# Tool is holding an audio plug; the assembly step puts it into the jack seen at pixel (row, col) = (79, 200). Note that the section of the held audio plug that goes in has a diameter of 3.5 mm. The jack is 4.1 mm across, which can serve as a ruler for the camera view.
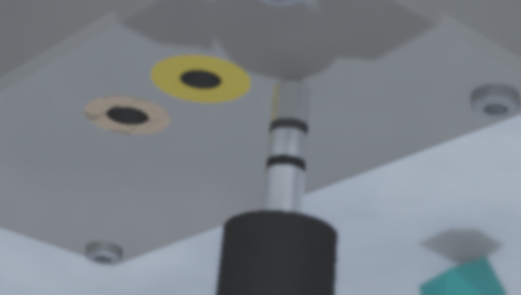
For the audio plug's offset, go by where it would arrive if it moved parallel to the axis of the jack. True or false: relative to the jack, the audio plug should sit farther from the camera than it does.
True
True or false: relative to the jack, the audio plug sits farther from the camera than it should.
False
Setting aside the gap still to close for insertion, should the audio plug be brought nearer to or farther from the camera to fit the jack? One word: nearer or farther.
farther
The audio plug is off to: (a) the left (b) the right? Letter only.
b
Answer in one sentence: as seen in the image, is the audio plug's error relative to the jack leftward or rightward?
Its error is rightward.
